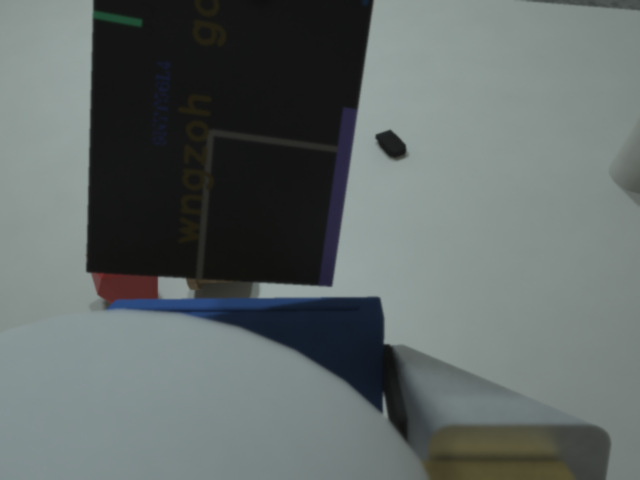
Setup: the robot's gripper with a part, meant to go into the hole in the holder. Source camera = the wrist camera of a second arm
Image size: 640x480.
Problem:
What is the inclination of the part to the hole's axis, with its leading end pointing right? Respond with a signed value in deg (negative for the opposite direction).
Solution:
-11

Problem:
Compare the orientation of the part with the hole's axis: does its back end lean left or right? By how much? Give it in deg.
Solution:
11° right

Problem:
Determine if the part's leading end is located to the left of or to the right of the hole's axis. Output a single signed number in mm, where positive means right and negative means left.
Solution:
-4.9

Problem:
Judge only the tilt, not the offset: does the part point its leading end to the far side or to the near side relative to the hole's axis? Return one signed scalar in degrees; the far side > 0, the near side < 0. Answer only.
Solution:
-4

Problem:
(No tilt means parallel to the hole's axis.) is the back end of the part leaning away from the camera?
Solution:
yes

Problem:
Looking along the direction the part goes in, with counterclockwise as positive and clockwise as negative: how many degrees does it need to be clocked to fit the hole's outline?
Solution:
-14°

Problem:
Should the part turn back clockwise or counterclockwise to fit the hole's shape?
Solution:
clockwise

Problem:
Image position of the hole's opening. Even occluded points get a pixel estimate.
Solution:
(241, 309)

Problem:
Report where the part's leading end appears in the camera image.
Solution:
(216, 279)

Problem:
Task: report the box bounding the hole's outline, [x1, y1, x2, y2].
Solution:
[128, 306, 356, 311]

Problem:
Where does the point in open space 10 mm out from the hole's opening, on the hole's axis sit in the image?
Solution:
(237, 269)

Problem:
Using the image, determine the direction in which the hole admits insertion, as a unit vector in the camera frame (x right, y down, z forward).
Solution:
[0.03, 0.95, 0.32]

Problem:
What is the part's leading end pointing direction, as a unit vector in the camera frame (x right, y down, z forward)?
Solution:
[-0.13, 0.97, 0.21]

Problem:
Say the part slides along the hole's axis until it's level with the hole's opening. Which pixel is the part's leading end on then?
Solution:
(220, 310)

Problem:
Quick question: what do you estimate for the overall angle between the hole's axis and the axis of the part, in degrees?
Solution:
11
